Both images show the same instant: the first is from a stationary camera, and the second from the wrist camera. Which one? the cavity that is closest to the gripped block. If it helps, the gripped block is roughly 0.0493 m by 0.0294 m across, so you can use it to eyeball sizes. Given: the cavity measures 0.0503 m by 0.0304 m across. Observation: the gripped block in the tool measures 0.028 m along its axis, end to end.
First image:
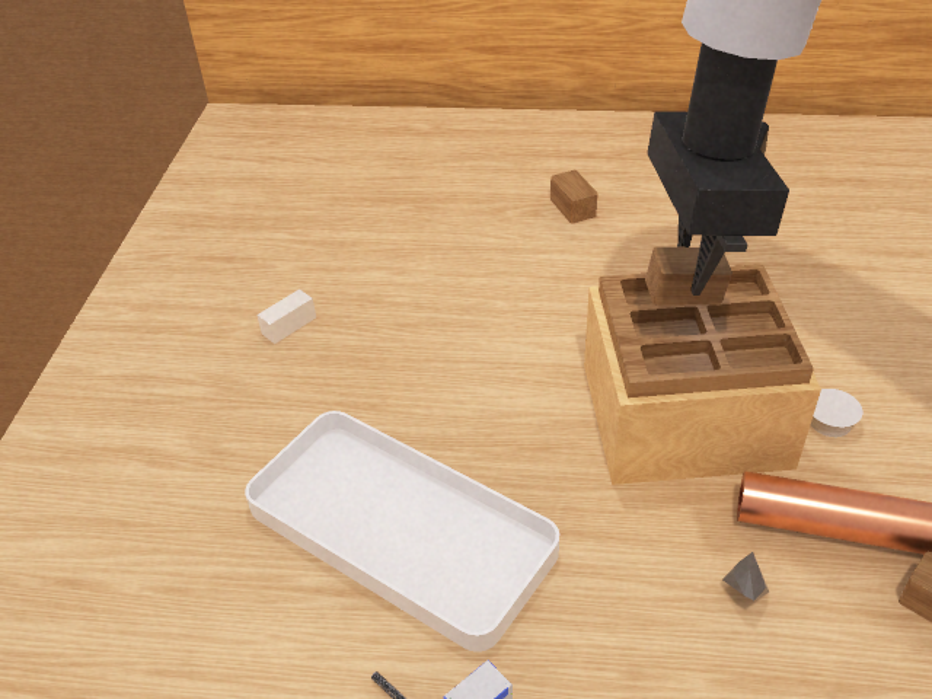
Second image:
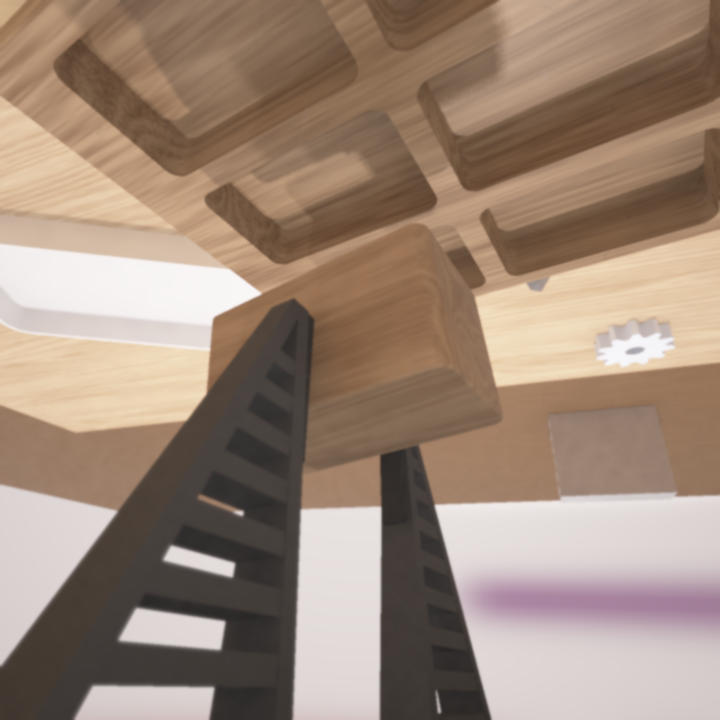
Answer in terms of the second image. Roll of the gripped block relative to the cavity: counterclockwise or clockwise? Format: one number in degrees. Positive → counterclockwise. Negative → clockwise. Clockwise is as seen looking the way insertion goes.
0
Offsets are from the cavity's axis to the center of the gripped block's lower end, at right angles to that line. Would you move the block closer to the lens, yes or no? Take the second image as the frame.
No
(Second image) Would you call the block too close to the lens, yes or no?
Yes
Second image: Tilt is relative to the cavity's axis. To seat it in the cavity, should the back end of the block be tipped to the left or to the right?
left
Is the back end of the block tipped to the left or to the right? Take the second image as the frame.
right
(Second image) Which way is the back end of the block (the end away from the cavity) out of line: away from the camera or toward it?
Toward it
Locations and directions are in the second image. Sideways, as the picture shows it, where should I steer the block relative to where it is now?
Further left
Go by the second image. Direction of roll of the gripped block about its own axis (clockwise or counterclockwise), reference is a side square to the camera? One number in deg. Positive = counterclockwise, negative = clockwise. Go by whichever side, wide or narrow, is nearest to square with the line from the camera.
30
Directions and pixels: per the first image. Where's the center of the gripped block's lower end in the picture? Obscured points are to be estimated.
(683, 291)
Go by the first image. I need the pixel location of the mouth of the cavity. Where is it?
(667, 322)
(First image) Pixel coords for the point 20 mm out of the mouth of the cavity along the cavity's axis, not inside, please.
(670, 301)
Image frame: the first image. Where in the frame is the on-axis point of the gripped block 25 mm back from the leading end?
(691, 263)
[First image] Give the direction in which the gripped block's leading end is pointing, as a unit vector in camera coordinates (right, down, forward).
[-0.08, 0.72, 0.69]
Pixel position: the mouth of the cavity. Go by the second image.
(319, 201)
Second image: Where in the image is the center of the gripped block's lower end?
(343, 309)
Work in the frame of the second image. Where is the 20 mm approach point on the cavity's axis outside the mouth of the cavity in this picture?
(313, 269)
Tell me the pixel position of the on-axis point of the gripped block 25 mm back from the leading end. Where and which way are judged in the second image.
(352, 420)
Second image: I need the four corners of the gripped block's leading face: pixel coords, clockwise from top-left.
(209, 318), (420, 218), (476, 300), (293, 369)
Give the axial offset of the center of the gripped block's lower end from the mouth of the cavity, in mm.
31 mm
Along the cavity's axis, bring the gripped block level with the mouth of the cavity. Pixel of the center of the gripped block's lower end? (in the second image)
(349, 200)
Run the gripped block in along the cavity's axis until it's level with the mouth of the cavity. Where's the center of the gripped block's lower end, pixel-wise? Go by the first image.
(678, 324)
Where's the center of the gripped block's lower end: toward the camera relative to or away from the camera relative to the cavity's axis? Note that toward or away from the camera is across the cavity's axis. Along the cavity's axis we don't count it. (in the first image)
Toward
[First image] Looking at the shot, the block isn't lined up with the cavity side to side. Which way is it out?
Right
